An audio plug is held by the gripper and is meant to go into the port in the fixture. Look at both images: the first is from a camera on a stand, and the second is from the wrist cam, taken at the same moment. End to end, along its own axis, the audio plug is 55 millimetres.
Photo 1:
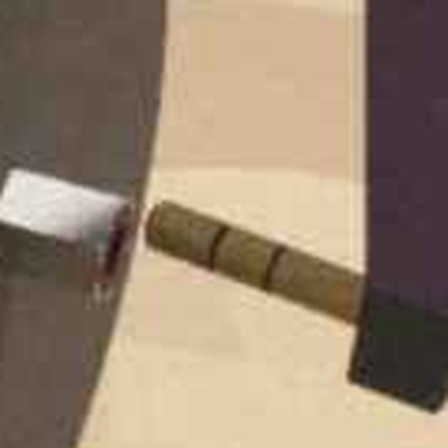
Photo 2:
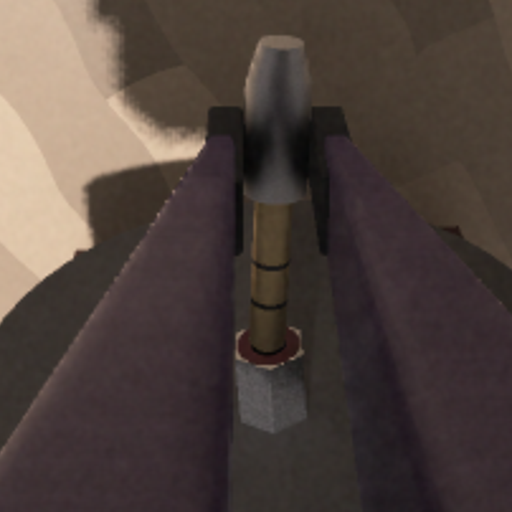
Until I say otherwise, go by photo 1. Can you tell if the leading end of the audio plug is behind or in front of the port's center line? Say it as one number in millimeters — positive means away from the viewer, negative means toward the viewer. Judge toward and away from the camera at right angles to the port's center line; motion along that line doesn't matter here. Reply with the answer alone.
-3

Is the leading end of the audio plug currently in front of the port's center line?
yes

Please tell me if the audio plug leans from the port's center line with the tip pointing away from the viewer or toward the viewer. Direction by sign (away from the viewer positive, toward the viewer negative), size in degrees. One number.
4

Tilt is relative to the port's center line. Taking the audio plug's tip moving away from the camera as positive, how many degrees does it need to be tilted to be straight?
-4°
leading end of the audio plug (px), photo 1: x=150, y=221
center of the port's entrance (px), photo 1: x=114, y=249
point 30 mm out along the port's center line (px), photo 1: x=348, y=317
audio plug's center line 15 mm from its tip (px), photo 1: x=263, y=264
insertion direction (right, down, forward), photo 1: [-0.93, -0.30, 0.23]
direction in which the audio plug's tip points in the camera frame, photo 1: [-0.88, -0.37, 0.29]
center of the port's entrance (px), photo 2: x=268, y=344
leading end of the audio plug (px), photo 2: x=266, y=344
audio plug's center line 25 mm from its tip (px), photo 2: x=273, y=216
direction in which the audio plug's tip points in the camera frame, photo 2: [-0.03, 0.95, 0.31]
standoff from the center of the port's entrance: 4 mm
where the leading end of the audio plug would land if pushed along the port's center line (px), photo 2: x=268, y=363
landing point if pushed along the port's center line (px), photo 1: x=119, y=212

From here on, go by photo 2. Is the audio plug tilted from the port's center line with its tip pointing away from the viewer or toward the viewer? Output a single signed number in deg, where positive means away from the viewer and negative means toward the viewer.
-1

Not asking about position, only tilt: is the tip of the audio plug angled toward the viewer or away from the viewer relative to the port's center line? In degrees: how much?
1° toward
